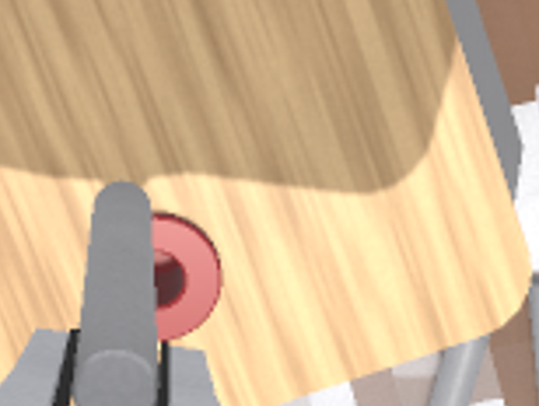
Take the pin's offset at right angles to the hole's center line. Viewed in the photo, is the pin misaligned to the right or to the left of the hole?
Left

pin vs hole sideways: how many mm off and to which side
5.4 mm, left

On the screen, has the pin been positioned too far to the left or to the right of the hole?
It has been positioned too far to the left.

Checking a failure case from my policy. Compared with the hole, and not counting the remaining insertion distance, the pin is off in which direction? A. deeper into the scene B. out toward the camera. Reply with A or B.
B

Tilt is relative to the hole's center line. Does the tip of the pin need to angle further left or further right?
Further right

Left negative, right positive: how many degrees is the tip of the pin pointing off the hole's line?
-2°
